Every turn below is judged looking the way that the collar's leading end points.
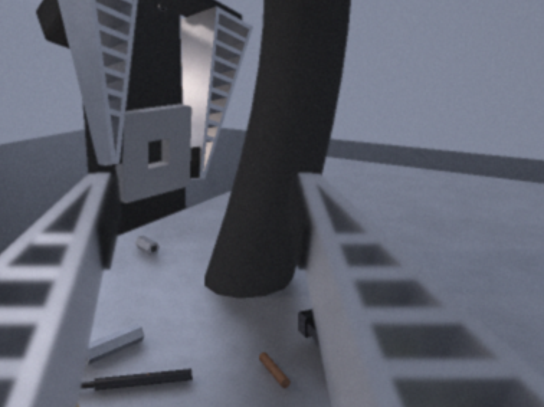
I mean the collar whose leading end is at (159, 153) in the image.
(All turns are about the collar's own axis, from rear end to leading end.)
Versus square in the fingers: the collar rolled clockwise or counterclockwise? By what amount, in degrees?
clockwise, 18°

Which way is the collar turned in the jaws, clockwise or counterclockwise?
clockwise
